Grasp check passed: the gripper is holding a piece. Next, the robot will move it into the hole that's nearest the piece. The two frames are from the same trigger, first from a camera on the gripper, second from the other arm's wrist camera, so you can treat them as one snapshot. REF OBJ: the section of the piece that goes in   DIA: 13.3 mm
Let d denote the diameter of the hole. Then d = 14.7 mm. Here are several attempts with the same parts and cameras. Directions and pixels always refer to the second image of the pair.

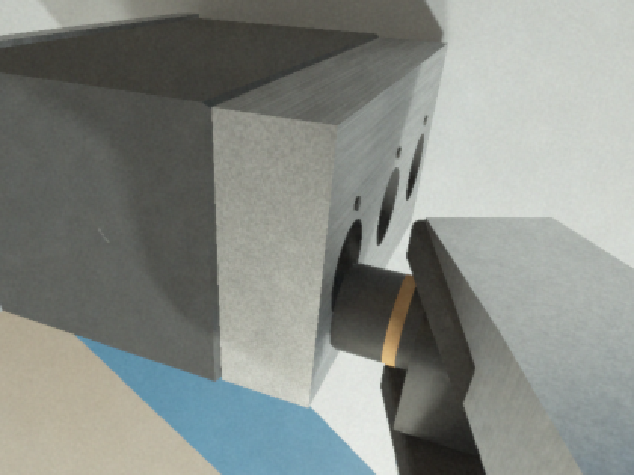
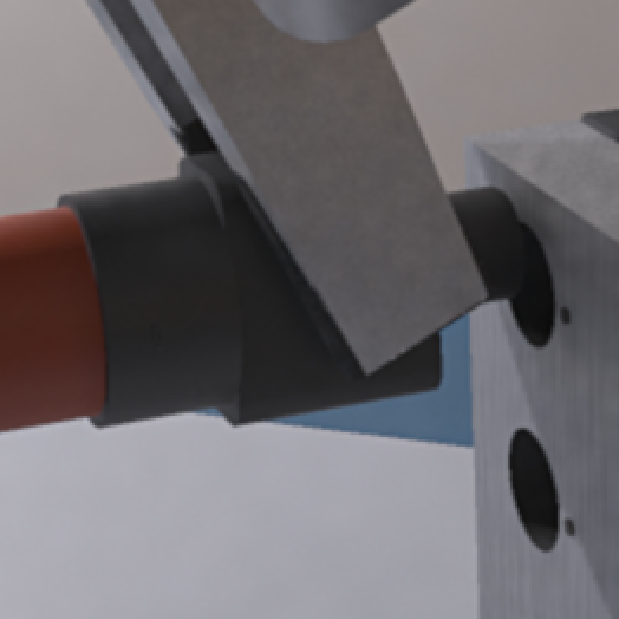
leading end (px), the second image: (503, 241)
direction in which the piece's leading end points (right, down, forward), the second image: [0.95, -0.12, 0.28]

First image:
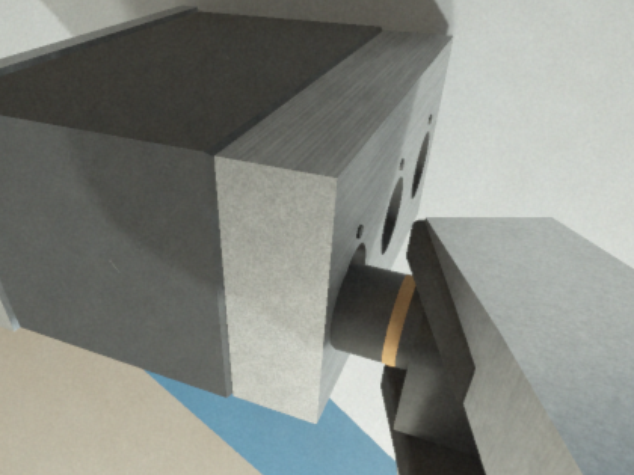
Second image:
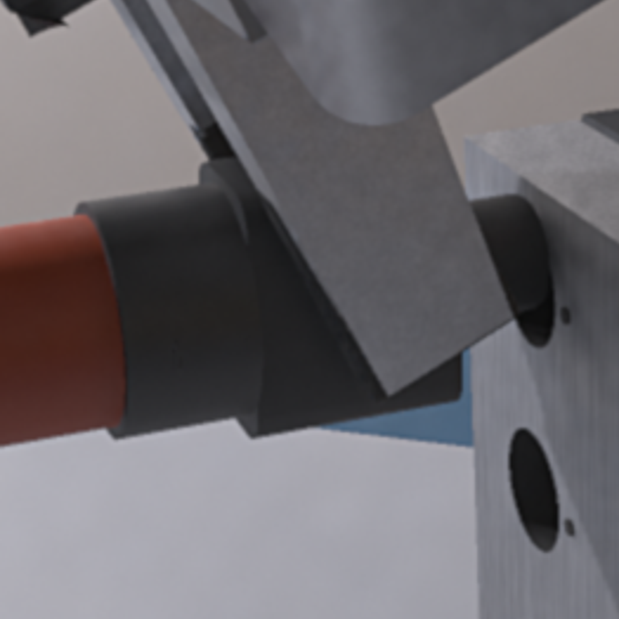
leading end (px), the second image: (526, 249)
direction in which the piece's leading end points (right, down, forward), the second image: [0.95, -0.12, 0.28]

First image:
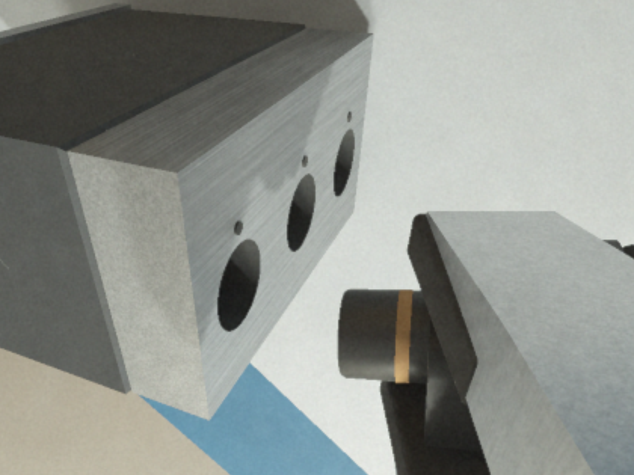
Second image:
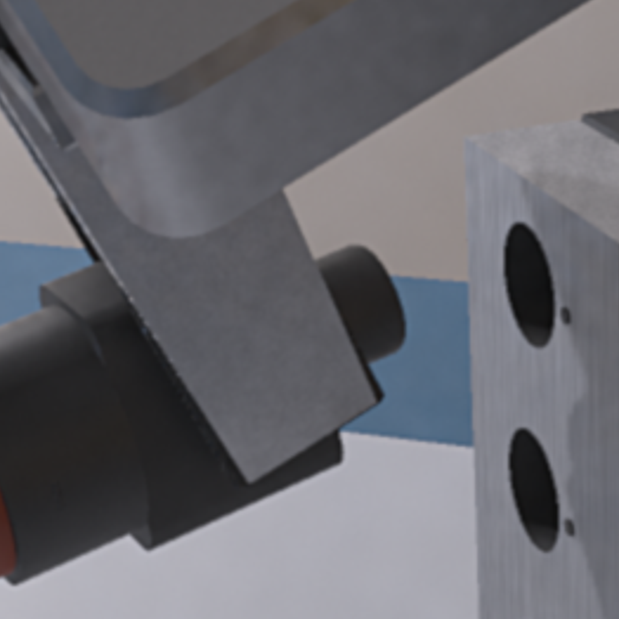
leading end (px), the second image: (377, 296)
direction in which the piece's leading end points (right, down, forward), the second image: [0.87, -0.32, 0.37]

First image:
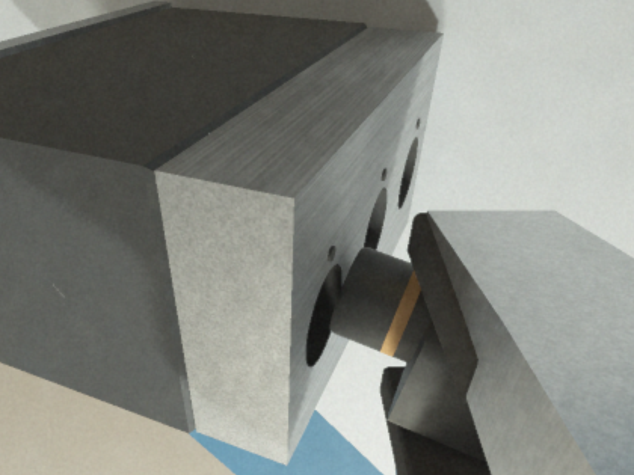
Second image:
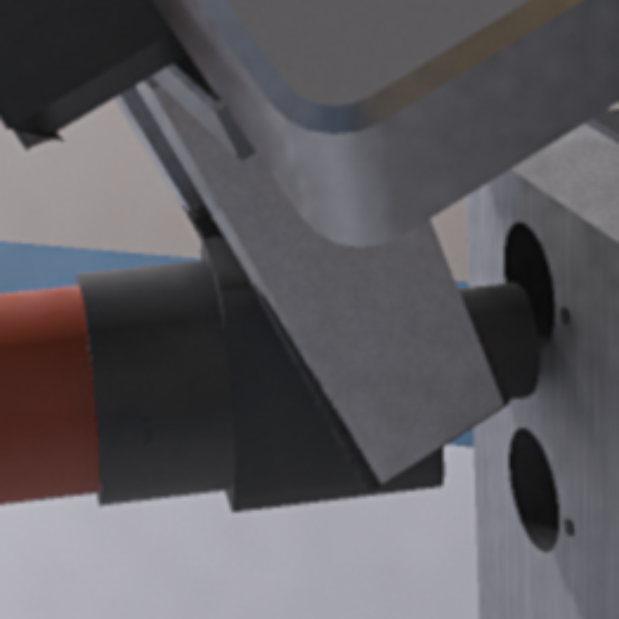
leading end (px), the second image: (524, 339)
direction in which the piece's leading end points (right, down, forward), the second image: [0.99, -0.09, 0.14]

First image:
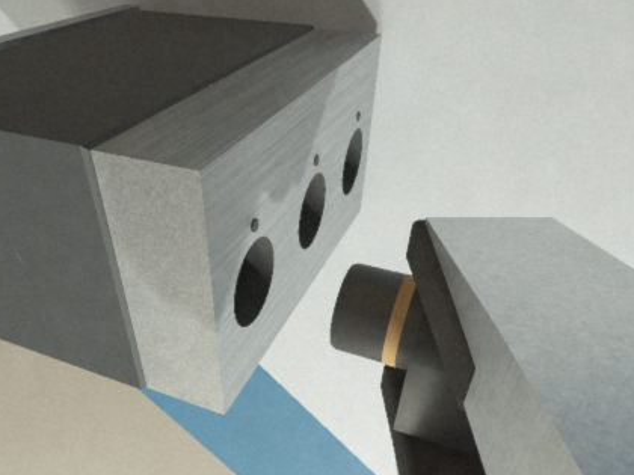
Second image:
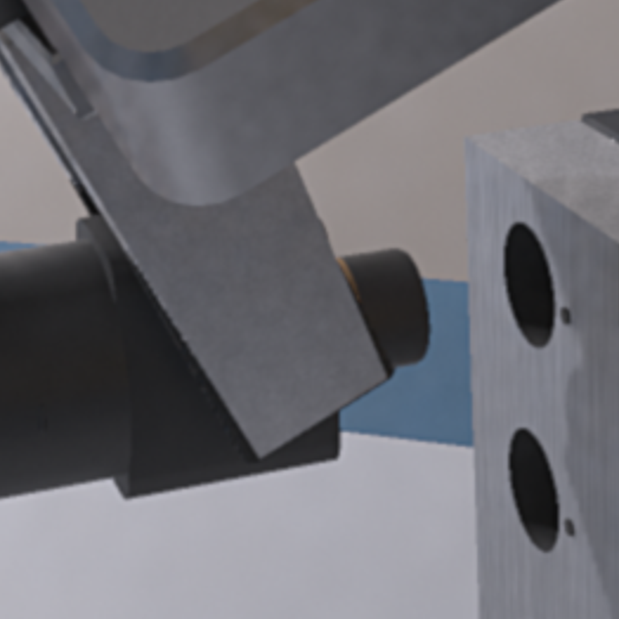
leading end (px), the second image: (409, 305)
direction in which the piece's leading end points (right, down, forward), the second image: [0.95, -0.12, 0.28]
